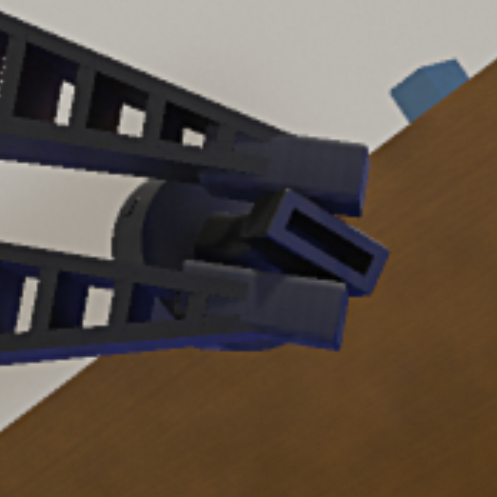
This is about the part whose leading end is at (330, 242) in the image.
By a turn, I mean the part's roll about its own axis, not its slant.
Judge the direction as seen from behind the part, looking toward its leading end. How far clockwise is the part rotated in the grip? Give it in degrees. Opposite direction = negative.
-17
